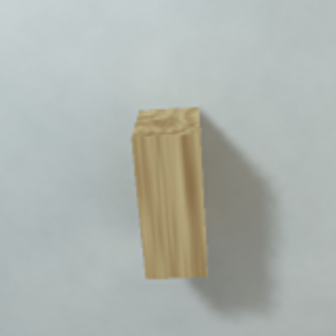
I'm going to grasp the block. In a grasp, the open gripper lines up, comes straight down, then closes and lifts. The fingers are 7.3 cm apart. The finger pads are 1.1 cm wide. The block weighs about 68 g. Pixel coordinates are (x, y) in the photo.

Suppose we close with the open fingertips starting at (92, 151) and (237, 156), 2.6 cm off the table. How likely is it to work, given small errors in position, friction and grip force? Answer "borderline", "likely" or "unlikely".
likely
